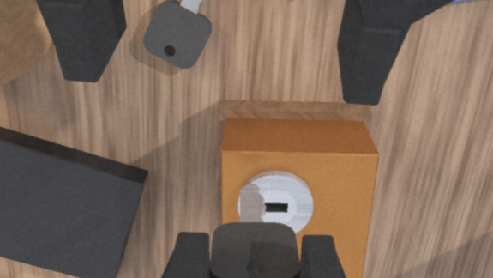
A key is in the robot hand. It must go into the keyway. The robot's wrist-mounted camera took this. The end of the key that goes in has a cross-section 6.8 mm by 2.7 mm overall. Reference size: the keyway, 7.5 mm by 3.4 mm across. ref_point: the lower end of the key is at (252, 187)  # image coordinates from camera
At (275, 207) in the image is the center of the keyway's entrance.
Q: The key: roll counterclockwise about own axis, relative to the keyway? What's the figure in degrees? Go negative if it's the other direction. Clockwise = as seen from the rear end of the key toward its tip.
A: 0.0
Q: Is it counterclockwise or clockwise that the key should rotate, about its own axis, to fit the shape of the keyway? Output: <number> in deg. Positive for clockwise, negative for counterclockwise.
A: 0.0
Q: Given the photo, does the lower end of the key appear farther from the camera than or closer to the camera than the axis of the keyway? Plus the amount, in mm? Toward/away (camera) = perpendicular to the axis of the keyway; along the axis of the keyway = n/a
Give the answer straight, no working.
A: 11.3 mm closer
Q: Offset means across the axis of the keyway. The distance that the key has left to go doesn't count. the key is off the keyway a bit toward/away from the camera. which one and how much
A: toward, 11.3 mm
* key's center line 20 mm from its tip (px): (253, 232)
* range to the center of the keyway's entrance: 14.5 cm
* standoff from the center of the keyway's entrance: 6.6 mm
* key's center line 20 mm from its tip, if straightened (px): (250, 232)
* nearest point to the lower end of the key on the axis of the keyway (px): (276, 220)
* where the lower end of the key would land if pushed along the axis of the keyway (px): (252, 175)
